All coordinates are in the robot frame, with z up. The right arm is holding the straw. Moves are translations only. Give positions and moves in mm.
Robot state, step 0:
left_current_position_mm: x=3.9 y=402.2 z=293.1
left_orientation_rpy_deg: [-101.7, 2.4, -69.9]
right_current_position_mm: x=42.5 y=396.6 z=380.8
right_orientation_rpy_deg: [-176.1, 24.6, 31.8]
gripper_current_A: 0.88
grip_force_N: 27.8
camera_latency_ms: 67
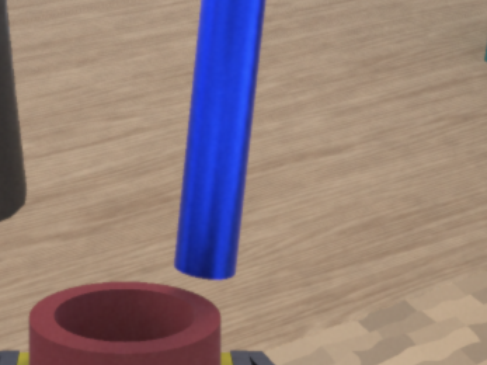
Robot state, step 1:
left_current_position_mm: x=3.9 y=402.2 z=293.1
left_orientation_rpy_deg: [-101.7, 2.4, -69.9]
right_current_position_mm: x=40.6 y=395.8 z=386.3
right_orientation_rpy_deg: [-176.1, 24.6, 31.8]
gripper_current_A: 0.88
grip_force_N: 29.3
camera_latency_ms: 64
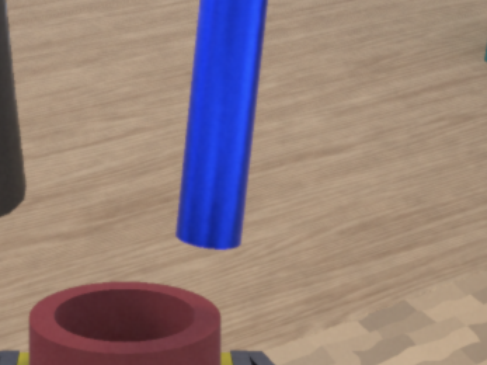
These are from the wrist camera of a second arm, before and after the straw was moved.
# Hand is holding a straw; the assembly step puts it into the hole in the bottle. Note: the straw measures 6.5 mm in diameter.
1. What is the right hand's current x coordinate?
40.6 mm
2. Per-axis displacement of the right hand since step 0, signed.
x=-1.9 y=-0.8 z=5.5
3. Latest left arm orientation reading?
[-101.7, 2.4, -69.9]
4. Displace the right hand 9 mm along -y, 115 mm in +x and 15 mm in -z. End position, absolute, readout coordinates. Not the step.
x=155.6 y=386.8 z=371.3
